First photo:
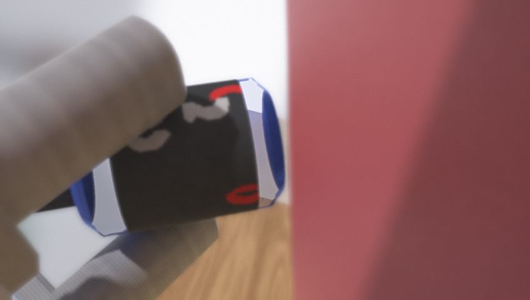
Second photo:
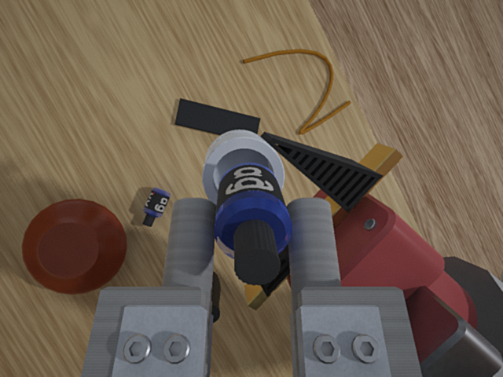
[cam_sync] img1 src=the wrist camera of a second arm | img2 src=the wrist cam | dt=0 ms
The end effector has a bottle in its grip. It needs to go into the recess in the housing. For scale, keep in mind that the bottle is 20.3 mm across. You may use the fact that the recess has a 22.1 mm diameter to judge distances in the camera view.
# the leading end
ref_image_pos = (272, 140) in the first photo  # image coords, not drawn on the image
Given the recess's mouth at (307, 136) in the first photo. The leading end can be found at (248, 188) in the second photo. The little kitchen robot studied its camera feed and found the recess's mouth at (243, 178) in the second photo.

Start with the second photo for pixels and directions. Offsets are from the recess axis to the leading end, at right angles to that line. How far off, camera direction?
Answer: 2.0 mm too far from the camera.
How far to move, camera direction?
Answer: 2.0 mm toward the camera.
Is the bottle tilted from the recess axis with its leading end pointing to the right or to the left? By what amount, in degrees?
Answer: 4.8° right
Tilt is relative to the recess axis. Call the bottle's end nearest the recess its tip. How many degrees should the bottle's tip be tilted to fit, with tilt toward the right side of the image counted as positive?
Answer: -4.8°
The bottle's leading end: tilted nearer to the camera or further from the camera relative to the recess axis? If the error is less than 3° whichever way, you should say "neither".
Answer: Nearer
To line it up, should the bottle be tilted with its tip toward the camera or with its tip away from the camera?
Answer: Tilt it 6.6° with its tip away from the camera.
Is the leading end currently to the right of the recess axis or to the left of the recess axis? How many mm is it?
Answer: 0.5 mm right
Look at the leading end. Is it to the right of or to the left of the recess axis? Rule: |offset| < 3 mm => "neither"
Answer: neither
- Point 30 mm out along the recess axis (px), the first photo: (115, 140)
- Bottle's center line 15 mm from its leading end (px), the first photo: (175, 155)
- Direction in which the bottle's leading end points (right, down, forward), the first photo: [0.98, -0.16, 0.15]
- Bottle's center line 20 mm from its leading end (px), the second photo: (251, 218)
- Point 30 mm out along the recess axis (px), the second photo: (253, 209)
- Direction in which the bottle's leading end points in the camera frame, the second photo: [-0.06, -0.42, 0.90]
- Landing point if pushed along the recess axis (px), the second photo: (246, 183)
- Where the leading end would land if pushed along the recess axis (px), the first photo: (310, 139)
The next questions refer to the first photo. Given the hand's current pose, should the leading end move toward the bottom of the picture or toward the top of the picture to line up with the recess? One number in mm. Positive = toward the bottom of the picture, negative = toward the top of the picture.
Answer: -0.5
